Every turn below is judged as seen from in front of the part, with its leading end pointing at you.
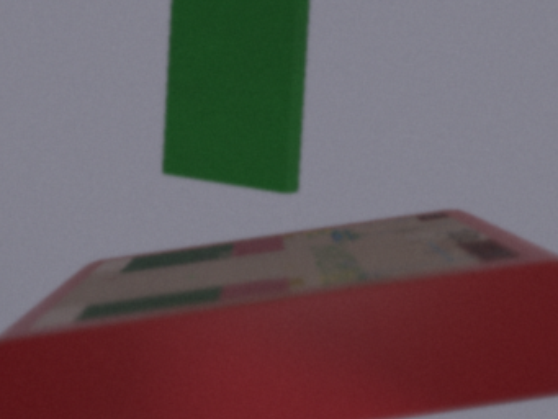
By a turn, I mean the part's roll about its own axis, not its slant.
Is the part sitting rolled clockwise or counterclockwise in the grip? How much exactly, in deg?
clockwise, 6°
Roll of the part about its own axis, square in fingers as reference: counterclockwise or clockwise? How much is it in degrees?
clockwise, 6°
